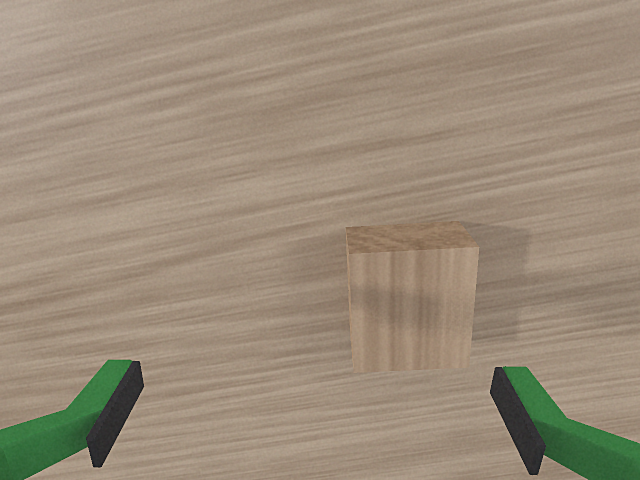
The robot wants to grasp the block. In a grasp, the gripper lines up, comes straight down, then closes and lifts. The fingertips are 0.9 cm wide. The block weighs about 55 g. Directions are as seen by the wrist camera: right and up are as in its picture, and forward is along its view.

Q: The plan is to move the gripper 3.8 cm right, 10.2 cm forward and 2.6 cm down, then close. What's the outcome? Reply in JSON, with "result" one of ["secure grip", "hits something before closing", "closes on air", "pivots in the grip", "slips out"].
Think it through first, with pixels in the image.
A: Open fingertips: (295, 365) and (489, 369)
Their height above the table: 0.8 cm
Way in: clear.
Between the pads: nothing. They close 0.9 cm to the side of it.
Answer: {"result": "closes on air"}
